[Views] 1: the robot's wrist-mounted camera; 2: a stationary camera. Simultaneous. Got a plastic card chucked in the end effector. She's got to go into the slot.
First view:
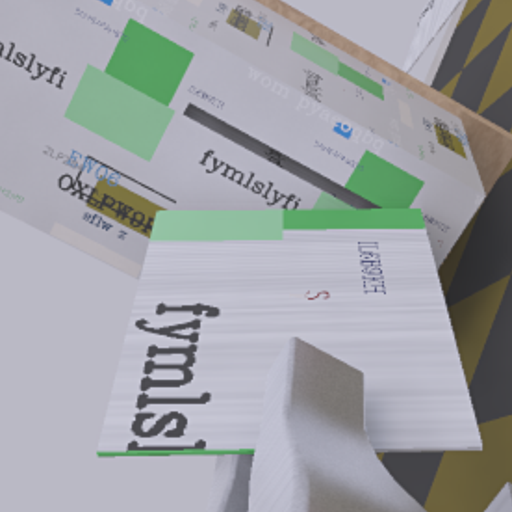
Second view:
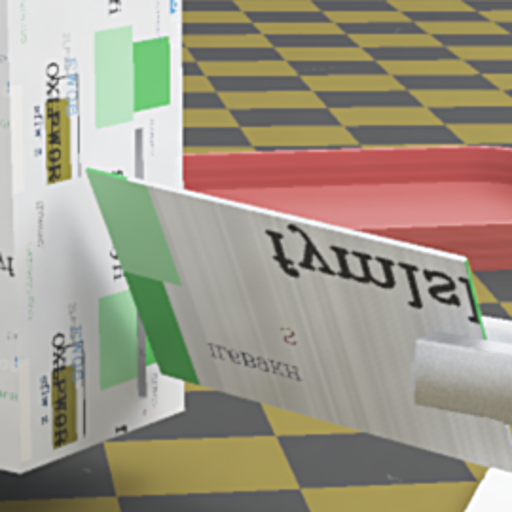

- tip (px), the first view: (289, 211)
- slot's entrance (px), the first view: (309, 175)
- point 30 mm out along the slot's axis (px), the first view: (304, 228)
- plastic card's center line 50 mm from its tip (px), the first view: (290, 328)
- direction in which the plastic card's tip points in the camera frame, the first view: [-0.04, -0.49, 0.87]
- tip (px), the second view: (124, 274)
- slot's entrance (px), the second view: (140, 265)
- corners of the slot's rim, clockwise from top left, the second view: (134, 129), (143, 126), (146, 397), (138, 400)
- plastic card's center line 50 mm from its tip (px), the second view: (332, 328)
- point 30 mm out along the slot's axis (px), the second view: (263, 286)
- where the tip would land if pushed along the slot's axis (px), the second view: (115, 272)
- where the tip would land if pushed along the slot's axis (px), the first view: (289, 207)
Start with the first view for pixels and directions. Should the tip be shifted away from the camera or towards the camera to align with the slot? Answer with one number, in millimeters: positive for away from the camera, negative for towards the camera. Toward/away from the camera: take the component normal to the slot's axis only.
-7.4
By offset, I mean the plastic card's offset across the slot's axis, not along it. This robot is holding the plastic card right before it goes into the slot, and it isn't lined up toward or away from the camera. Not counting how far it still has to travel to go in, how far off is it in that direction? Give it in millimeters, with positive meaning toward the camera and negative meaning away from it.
-7.4 mm
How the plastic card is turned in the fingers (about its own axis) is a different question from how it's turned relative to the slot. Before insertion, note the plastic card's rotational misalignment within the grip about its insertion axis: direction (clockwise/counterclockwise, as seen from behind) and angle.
Counterclockwise, 30°
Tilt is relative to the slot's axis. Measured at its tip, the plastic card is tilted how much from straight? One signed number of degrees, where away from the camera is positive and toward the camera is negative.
-2°
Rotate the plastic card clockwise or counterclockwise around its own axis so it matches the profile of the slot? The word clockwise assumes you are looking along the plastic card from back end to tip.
clockwise
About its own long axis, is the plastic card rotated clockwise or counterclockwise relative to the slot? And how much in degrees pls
counterclockwise, 29 deg
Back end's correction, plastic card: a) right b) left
b
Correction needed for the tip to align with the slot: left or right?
right
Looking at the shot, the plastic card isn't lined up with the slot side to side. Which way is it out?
Left
